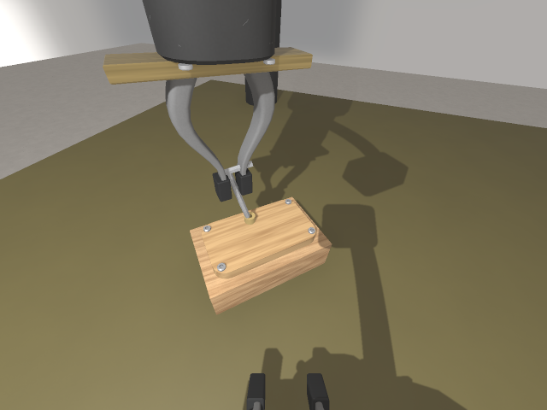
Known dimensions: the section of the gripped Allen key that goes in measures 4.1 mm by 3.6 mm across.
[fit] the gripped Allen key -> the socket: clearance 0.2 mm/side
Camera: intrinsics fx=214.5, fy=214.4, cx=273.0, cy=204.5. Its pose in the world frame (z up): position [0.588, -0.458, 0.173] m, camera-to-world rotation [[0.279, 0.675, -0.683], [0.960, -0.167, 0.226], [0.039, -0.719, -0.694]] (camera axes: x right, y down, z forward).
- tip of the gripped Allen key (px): (247, 216)
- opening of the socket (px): (249, 215)
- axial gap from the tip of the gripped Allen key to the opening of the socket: 2 mm
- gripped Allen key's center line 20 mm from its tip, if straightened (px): (246, 197)
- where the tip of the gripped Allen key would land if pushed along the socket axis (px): (247, 218)
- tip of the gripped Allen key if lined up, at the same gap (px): (249, 213)
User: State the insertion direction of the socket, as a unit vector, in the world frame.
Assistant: [0.00, 0.00, -1.00]
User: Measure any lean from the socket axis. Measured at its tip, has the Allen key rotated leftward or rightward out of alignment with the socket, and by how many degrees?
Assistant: Rightward, 13°
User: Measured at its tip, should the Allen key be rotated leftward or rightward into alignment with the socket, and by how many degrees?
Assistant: Leftward, 13°
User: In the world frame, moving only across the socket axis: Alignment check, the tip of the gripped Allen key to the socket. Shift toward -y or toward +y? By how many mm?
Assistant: 2 mm +y
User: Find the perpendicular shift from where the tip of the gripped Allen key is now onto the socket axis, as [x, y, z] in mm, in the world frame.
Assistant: [-2.4, 2.0, 0.0]
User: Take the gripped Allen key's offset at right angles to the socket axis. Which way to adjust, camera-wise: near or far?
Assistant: Far.
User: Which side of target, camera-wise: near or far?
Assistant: Near.
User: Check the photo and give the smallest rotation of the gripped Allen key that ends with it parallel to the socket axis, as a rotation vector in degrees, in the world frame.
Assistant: [-13, 0, 0]
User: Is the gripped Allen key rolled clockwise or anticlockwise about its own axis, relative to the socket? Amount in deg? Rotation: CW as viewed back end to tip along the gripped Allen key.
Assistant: Hard to tell from this view: somewhere between 29° clockwise and 34° anticlockwise. I'd look again from closer, or from another side.
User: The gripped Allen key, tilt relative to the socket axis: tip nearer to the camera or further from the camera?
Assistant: further
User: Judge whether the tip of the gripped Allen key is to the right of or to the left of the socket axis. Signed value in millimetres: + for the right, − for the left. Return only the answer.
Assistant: -2
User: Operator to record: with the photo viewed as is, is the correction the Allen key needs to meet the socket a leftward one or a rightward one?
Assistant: Rightward
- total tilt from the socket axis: 13°
